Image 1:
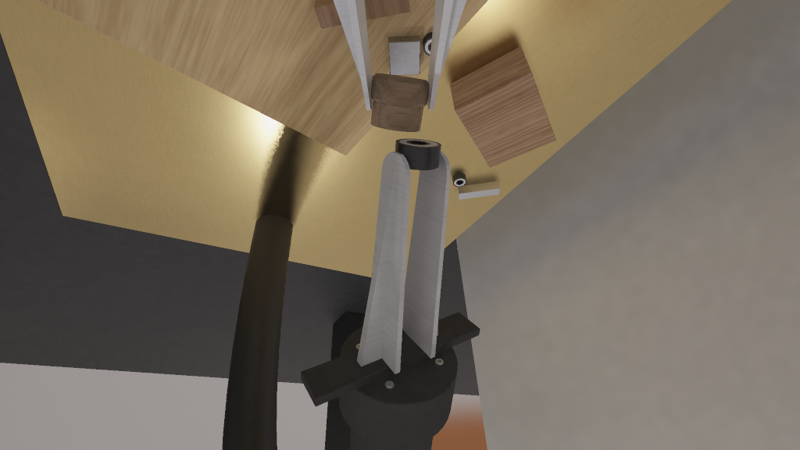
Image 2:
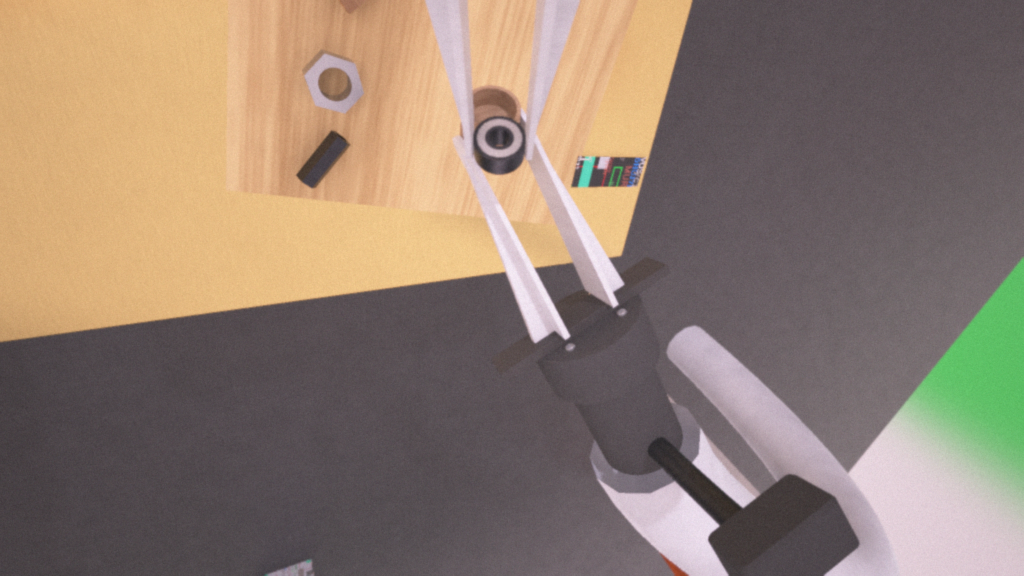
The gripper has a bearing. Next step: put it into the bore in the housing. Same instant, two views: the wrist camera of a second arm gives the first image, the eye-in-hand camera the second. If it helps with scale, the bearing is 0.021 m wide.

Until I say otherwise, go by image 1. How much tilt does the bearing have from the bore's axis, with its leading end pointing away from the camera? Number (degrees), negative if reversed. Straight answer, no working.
+1
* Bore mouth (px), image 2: (492, 107)
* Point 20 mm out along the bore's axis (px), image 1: (390, 164)
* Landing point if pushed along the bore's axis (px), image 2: (498, 156)
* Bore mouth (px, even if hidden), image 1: (395, 126)
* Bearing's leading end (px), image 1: (418, 142)
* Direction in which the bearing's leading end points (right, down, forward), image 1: [0.07, -0.92, -0.38]
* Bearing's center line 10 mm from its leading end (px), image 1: (416, 164)
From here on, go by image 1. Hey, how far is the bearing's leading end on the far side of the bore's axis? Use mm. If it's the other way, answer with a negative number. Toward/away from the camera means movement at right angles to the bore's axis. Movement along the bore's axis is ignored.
-22.5
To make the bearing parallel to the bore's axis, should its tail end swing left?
Yes
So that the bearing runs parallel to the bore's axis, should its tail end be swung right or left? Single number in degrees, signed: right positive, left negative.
-3
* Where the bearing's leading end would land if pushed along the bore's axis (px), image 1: (419, 137)
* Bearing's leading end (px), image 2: (499, 152)
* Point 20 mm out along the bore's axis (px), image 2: (494, 71)
